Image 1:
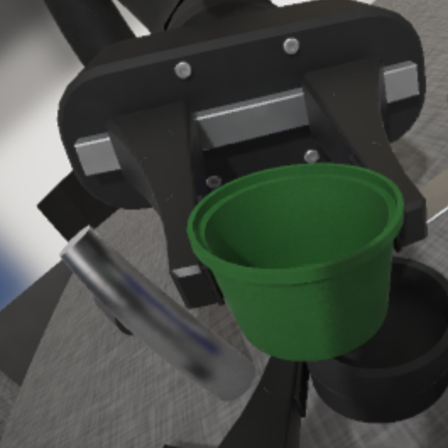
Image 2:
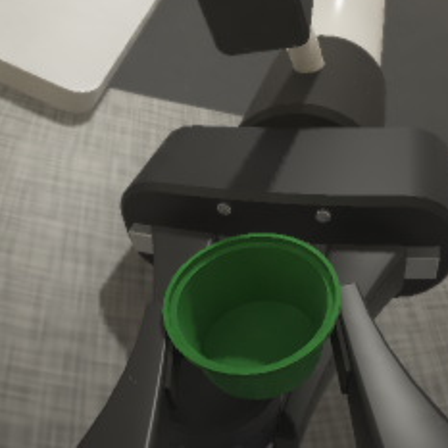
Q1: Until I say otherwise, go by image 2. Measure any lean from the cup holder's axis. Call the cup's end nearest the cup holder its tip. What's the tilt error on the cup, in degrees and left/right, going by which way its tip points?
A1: 3° right
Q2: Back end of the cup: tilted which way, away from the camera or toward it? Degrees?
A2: Toward the camera, 7°
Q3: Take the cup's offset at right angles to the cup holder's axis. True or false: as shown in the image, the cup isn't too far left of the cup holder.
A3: True
